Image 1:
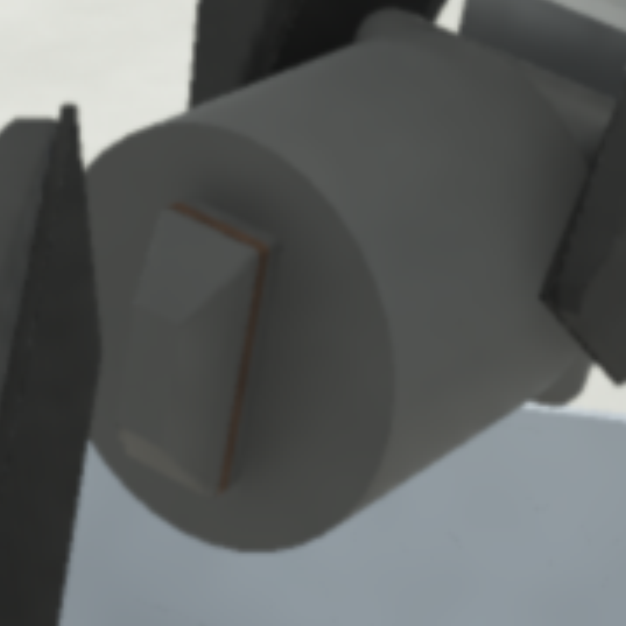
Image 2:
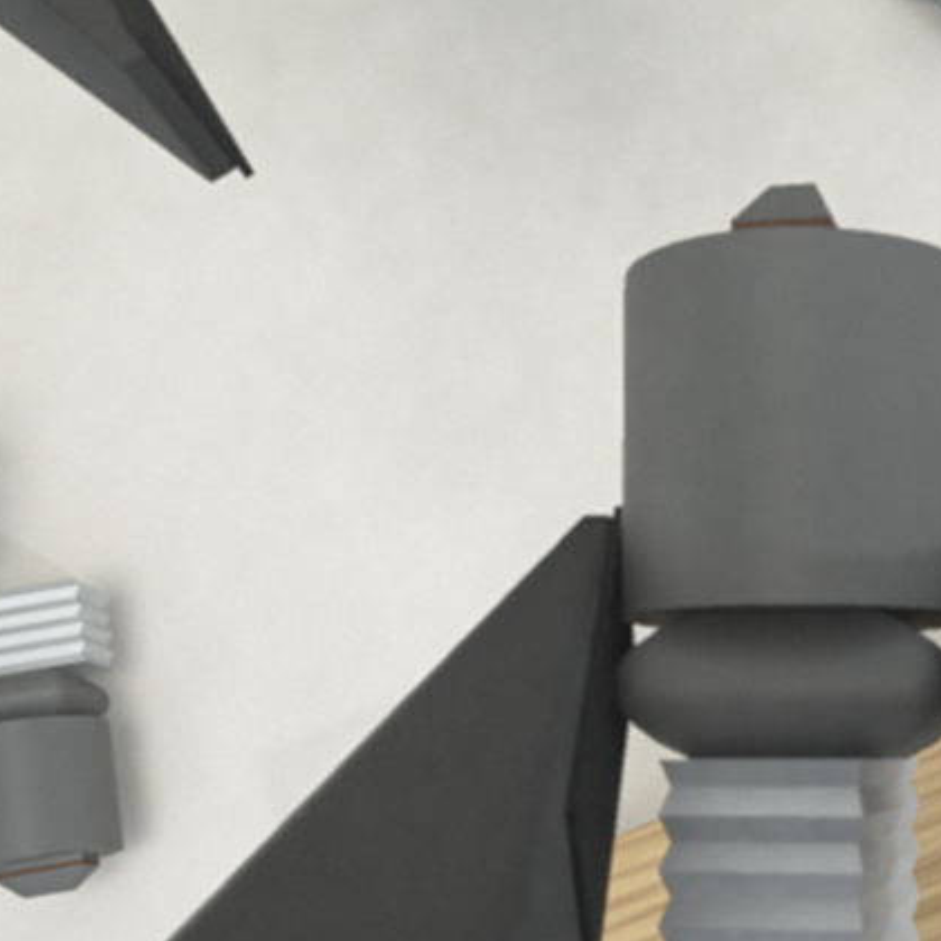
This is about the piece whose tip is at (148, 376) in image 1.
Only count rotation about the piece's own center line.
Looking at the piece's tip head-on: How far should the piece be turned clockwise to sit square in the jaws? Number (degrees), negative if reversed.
-11
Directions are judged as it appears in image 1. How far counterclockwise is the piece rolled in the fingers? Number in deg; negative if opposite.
-11
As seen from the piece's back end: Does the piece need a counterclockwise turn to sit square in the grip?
no
